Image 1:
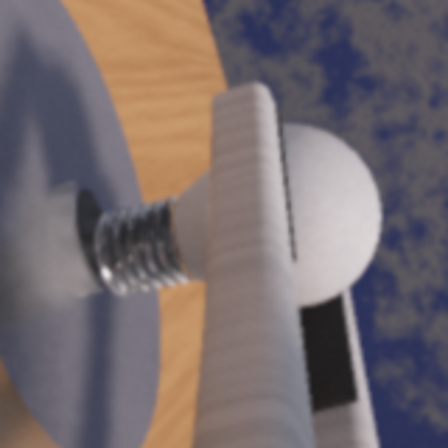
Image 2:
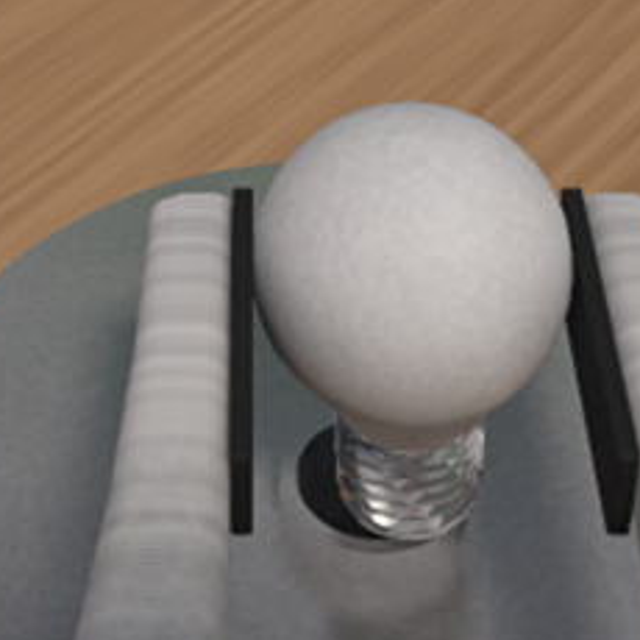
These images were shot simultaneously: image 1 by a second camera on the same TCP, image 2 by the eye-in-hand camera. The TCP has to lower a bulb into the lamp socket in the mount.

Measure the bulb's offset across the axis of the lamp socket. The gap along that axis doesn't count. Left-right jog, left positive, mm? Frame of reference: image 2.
3 mm
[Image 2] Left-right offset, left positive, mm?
-3 mm
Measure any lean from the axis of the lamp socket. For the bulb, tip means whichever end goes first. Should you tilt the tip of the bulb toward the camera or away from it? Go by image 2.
toward
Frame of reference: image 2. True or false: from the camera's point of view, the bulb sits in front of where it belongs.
True
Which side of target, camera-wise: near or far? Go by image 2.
Near.
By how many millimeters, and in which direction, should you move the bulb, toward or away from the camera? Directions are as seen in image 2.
2 mm away from the camera
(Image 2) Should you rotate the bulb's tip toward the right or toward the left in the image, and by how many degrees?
Toward the left, 2°
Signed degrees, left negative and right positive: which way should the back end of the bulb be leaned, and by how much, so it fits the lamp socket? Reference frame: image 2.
+2°
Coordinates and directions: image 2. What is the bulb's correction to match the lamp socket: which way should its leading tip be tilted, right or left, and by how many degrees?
Left, 2 degrees
